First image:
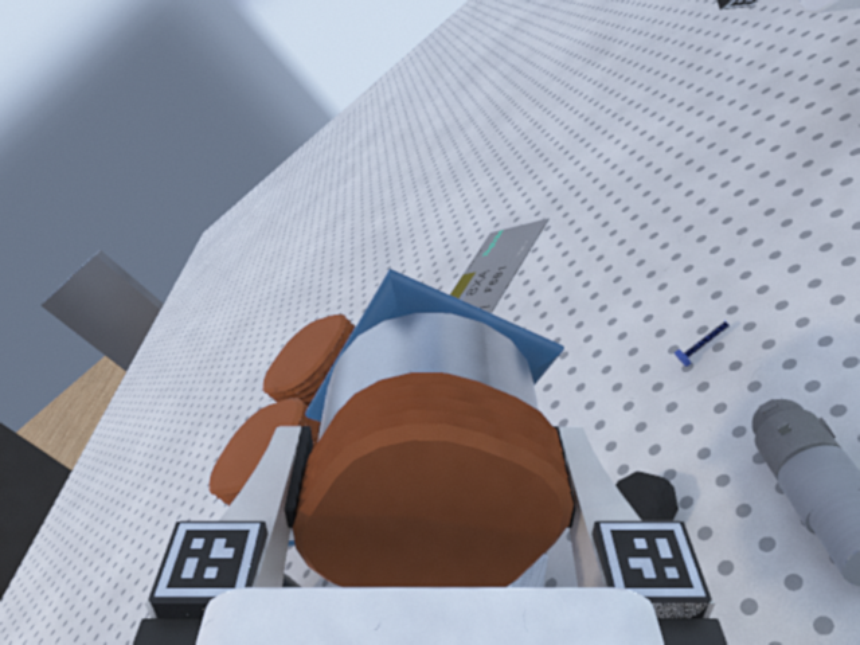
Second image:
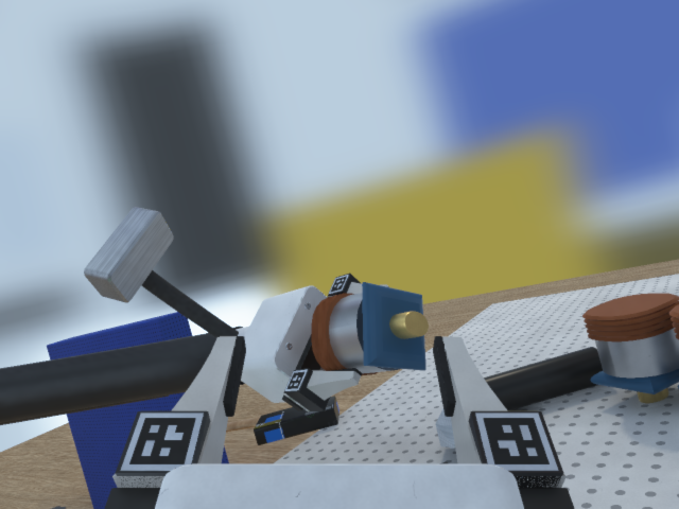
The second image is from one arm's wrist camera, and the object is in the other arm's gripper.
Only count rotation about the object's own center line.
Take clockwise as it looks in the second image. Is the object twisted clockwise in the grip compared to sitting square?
No

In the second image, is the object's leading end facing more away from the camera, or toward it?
Toward

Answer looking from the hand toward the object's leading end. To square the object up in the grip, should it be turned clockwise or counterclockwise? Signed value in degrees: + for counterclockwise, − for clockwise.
+28.0
